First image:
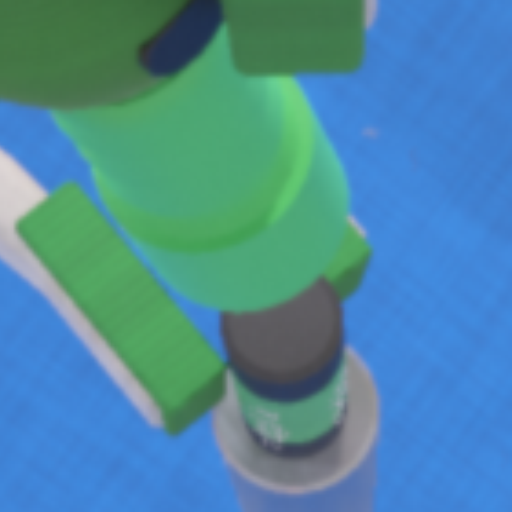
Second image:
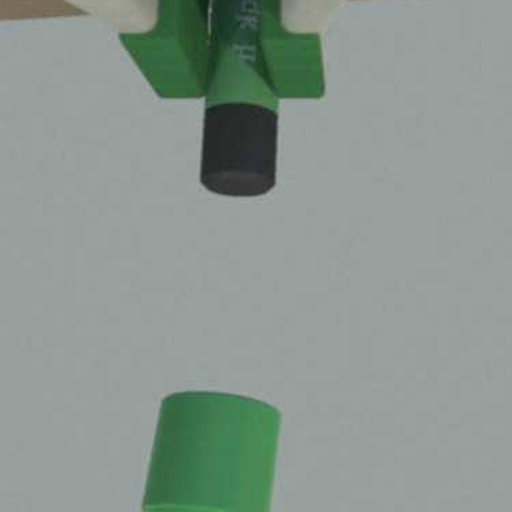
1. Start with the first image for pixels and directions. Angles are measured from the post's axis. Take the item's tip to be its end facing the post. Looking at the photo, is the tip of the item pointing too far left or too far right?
It's pointing too far right.
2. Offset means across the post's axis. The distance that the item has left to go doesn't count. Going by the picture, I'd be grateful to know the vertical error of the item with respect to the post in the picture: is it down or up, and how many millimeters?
Up, 1.7 mm
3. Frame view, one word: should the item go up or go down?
down
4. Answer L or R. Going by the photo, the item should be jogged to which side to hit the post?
R
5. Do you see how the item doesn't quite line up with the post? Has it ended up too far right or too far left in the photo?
It's ended up too far left.
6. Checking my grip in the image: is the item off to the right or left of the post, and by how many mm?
Left, 1.6 mm
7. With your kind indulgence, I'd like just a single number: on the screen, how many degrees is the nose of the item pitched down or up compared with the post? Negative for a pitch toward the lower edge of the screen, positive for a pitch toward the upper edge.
-6°
